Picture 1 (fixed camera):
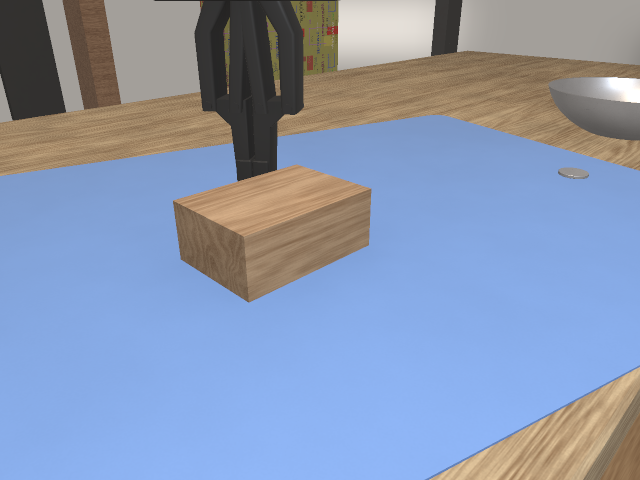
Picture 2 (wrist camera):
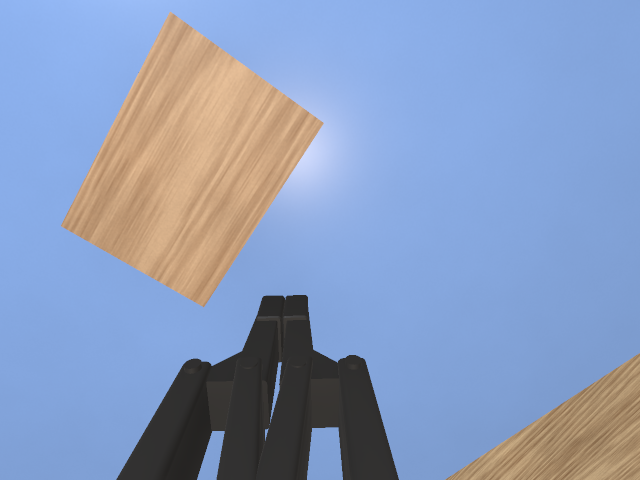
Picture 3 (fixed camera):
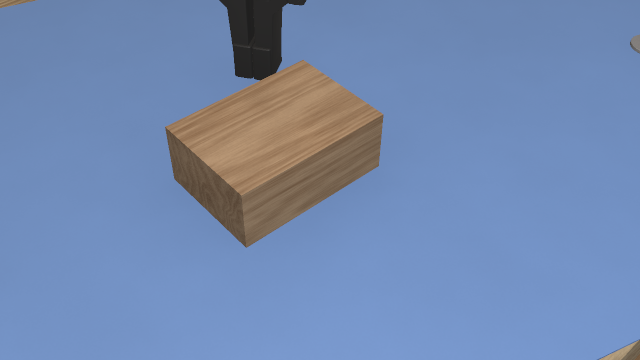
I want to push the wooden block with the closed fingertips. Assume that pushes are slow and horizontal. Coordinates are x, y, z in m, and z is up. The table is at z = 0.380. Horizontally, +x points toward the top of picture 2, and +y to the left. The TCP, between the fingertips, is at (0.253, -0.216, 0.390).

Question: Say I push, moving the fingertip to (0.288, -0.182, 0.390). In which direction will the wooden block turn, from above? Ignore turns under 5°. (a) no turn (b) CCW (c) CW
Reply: c

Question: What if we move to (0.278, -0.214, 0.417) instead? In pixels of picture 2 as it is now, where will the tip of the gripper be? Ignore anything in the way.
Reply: (272, 284)

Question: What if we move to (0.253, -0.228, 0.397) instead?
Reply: (316, 324)

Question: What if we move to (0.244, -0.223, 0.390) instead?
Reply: (302, 335)

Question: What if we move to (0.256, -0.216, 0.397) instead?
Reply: (284, 317)
